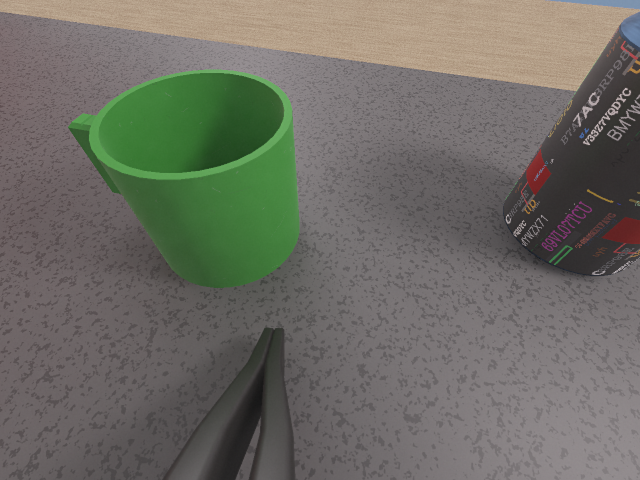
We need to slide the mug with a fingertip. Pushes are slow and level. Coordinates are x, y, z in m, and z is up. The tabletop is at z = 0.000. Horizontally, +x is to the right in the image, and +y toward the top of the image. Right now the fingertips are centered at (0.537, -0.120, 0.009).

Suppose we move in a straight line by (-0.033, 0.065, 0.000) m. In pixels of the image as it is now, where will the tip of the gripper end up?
(227, 237)

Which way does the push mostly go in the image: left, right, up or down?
up

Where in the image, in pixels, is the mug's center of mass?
(210, 189)

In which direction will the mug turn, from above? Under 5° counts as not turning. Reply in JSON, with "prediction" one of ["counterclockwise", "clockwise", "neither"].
{"prediction": "neither"}

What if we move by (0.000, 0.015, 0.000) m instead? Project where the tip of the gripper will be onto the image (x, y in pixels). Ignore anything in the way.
(277, 318)

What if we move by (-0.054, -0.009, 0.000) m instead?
(147, 369)

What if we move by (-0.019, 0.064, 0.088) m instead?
(211, 86)
